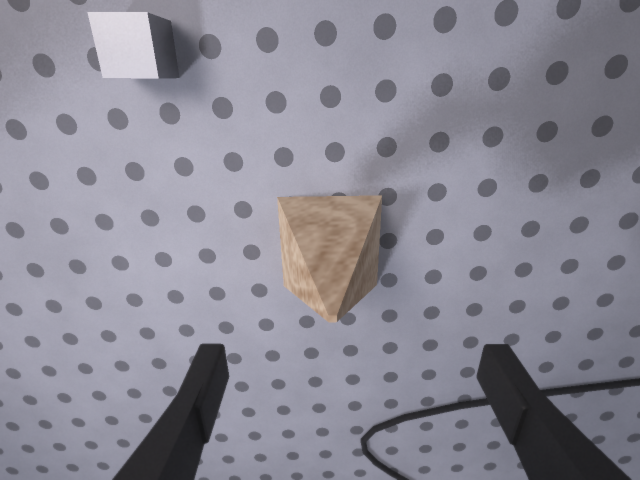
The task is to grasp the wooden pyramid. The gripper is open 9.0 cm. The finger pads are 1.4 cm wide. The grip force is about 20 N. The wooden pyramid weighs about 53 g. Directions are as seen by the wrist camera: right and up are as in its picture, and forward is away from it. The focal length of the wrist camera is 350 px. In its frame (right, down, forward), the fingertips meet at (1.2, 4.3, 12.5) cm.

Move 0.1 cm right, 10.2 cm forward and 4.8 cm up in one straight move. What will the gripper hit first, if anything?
The wooden pyramid

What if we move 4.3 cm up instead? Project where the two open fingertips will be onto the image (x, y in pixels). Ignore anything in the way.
(227, 241) and (479, 240)

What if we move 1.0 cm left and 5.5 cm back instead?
(106, 453) and (553, 455)
